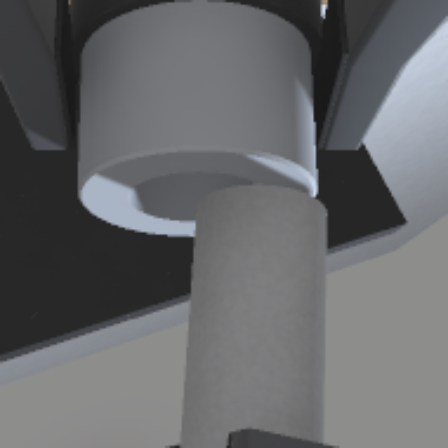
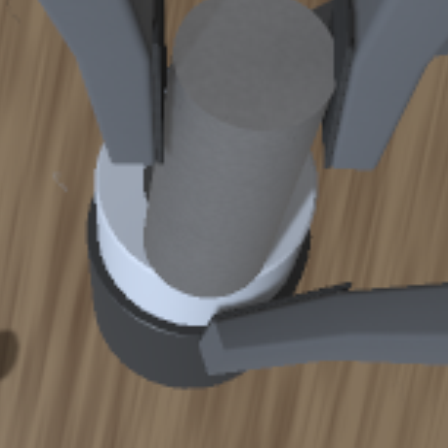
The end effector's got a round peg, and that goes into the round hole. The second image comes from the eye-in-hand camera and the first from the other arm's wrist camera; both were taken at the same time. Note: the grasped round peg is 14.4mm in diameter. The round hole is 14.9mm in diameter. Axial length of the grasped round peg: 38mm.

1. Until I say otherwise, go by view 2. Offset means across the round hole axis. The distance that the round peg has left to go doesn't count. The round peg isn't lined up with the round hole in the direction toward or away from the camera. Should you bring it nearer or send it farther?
Farther
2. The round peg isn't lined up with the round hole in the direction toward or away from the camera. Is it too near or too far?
Too near
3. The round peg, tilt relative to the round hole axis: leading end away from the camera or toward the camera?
Toward
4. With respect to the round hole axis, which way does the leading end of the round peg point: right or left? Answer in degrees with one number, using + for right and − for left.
-2
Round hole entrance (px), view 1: (196, 198)
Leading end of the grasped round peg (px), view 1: (261, 214)
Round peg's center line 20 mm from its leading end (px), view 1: (253, 388)
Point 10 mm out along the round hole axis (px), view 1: (197, 285)
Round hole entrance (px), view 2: (207, 181)
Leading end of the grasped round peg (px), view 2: (206, 239)
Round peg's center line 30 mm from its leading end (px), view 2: (243, 103)
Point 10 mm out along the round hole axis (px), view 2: (212, 146)
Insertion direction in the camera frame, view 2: [-0.05, 0.29, 0.96]
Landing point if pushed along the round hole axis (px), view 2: (205, 242)
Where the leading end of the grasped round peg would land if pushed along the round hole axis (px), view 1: (261, 206)
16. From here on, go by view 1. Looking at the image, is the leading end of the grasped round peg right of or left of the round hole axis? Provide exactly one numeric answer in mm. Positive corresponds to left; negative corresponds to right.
-7.1
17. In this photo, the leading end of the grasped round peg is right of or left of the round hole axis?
Right
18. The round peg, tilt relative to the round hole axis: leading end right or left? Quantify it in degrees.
Right, 4 deg
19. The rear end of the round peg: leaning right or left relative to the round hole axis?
Left
